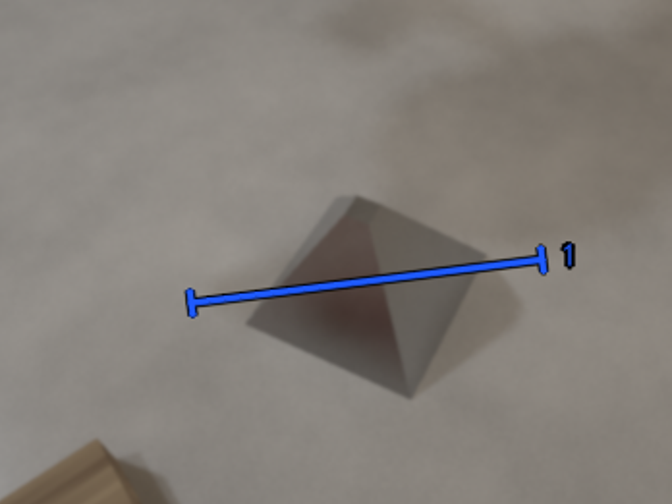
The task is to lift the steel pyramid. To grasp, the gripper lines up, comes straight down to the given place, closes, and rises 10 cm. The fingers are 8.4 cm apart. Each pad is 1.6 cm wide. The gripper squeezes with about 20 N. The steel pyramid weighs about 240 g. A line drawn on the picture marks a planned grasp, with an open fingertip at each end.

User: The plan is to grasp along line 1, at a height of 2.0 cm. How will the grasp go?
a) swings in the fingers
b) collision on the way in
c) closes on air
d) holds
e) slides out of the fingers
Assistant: e
